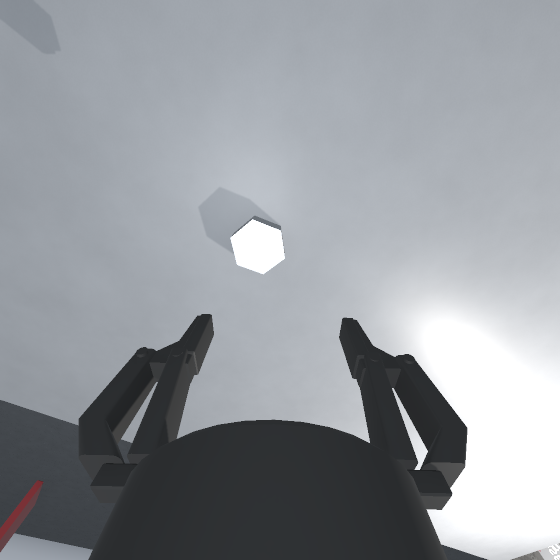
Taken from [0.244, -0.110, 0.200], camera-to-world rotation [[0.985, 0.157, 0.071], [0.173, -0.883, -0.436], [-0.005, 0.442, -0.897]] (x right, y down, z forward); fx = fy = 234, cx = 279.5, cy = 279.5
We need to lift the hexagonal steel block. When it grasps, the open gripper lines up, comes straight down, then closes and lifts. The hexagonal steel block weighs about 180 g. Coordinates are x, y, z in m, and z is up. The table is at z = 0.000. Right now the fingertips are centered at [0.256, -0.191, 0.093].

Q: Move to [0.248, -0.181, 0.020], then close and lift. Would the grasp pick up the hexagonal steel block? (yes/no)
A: no

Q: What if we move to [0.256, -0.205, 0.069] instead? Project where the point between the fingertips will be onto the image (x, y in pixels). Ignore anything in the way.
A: [274, 320]

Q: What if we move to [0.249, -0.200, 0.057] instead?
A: [266, 304]

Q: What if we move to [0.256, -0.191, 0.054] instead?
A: [277, 293]

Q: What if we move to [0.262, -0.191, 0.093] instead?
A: [288, 327]
